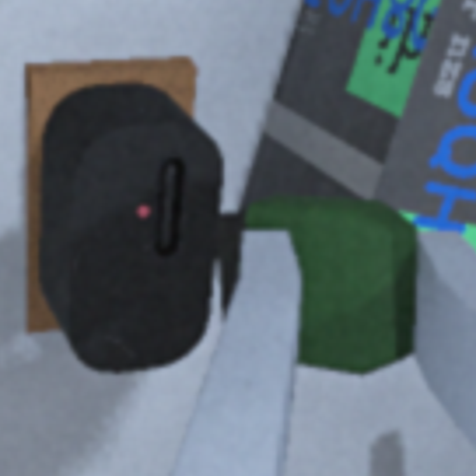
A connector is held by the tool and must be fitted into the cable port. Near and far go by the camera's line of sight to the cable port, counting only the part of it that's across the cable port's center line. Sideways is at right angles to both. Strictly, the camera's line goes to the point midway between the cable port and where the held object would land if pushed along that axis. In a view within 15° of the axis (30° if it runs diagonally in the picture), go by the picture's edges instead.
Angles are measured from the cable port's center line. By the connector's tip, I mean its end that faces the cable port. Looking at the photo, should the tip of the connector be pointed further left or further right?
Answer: It should be pointed further right.
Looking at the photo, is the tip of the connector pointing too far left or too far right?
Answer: It's pointing too far left.
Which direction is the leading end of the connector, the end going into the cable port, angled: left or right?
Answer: left
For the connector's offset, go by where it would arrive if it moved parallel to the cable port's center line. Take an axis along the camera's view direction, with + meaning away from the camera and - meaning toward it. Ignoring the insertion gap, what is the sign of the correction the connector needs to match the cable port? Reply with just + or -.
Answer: +
